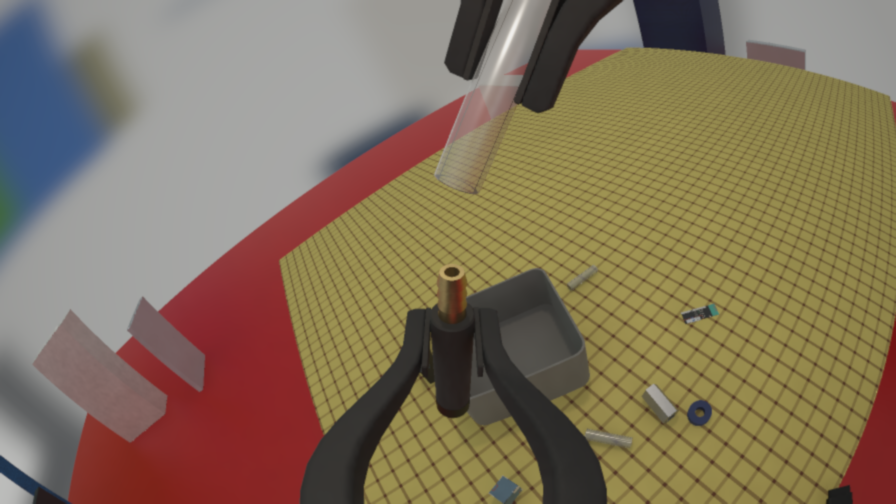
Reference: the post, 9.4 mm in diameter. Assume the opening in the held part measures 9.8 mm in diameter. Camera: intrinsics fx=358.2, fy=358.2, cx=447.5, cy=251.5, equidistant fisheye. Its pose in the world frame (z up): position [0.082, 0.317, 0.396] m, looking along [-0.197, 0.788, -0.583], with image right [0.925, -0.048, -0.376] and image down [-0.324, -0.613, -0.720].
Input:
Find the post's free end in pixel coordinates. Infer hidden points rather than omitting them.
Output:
(451, 271)
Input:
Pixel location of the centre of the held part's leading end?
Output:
(456, 184)
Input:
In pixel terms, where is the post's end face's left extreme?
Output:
(439, 272)
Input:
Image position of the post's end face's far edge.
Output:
(452, 264)
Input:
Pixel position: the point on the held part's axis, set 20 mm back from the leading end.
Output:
(486, 111)
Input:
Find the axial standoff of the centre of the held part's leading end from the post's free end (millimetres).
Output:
27.5
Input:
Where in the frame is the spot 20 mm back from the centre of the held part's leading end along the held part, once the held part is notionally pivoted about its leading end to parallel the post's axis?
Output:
(456, 108)
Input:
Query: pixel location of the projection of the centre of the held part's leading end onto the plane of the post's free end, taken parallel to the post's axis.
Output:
(456, 266)
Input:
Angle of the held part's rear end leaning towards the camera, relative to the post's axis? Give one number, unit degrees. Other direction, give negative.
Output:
-12
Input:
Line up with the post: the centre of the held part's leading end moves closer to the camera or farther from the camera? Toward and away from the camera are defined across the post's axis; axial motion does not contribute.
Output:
Closer
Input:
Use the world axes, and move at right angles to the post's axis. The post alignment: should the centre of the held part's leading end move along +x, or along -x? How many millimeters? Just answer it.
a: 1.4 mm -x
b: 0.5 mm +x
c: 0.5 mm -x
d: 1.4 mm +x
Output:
a
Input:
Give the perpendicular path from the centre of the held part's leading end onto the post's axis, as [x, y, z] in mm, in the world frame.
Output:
[-1.4, -2.3, 0.6]
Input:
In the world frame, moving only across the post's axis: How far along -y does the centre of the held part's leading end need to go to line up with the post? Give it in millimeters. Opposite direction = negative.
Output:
2.3
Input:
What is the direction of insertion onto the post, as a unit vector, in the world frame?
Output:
[-0.36, -0.01, -0.93]
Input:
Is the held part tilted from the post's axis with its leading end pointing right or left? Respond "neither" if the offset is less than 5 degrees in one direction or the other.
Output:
Left
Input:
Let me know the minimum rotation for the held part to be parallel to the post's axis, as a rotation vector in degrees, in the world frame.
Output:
[10, -23, -4]
